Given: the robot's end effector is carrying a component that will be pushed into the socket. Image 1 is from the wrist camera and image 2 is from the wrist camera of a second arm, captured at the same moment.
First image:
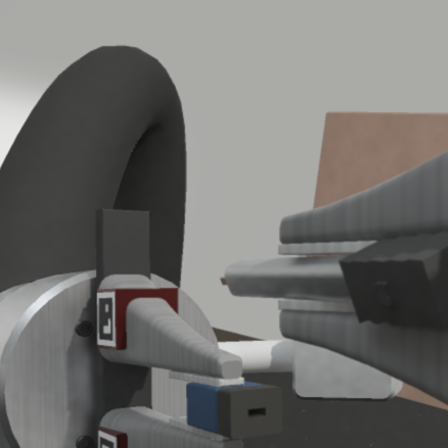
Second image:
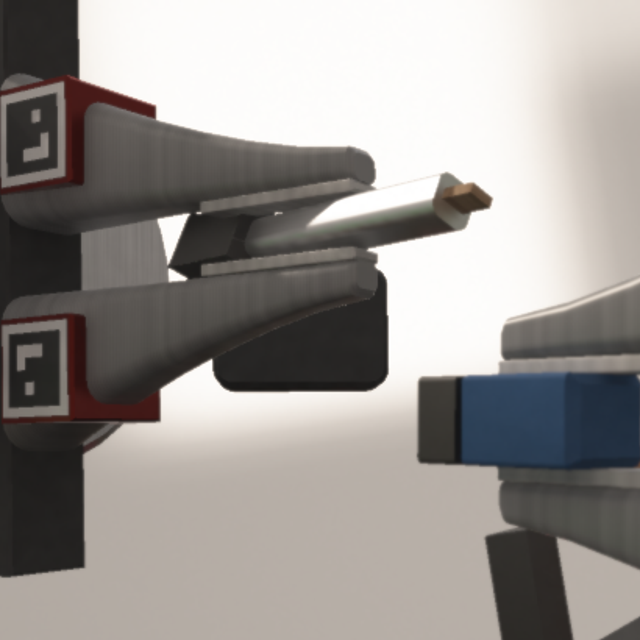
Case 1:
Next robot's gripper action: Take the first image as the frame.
Turn the component 23.0 deg clockwise, as seen from its tail end. Move the component 27.8 mm toward the bottom of the picture and 12.7 mm further from the camera. Then guide it straight in.
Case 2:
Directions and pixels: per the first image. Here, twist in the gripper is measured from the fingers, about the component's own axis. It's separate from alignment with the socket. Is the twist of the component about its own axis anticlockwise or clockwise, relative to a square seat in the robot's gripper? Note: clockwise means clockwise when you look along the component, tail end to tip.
Anticlockwise
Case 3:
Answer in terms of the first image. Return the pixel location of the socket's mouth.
(257, 412)
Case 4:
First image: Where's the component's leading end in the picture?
(228, 277)
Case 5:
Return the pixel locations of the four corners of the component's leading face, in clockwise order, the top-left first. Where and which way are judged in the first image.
(219, 278), (235, 270), (238, 277), (221, 285)
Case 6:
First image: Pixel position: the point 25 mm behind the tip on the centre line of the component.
(295, 277)
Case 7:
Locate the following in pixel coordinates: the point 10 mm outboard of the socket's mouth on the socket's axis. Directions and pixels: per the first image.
(280, 418)
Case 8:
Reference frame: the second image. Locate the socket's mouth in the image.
(457, 420)
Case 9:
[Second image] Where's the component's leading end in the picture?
(482, 195)
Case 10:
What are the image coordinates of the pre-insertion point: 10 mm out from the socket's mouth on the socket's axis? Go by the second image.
(402, 419)
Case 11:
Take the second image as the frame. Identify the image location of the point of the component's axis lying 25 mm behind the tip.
(357, 222)
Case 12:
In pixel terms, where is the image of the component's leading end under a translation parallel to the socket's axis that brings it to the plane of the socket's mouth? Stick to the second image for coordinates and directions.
(511, 189)
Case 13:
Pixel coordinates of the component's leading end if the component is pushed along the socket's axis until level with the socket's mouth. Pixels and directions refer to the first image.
(217, 278)
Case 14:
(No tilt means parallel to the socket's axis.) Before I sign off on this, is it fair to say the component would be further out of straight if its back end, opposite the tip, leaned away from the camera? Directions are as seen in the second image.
No
